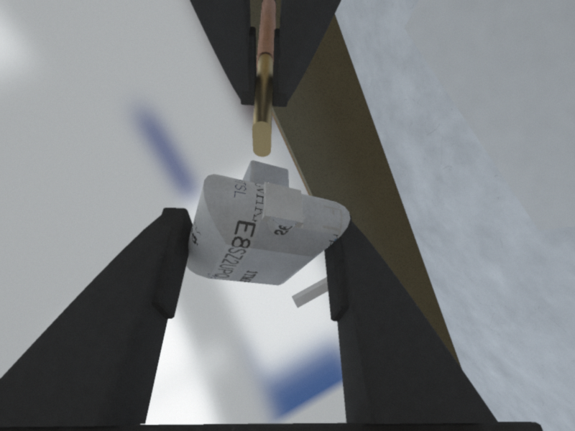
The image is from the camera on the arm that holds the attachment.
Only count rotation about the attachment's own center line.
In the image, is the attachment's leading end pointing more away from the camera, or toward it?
away
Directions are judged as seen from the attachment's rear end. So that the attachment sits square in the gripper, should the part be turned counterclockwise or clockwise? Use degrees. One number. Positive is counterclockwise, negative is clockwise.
19
